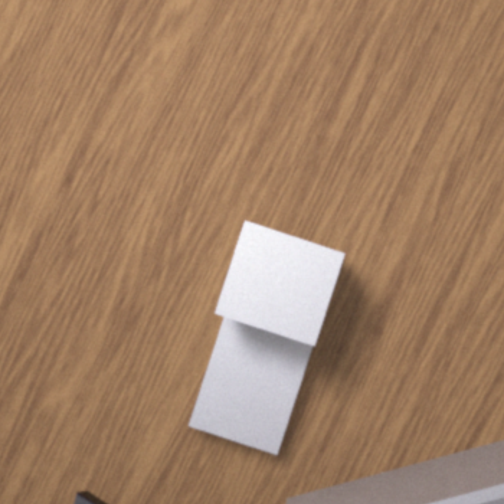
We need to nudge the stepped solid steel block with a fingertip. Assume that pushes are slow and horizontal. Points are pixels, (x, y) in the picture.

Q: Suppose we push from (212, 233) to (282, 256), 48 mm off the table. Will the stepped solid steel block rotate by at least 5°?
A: Yes.
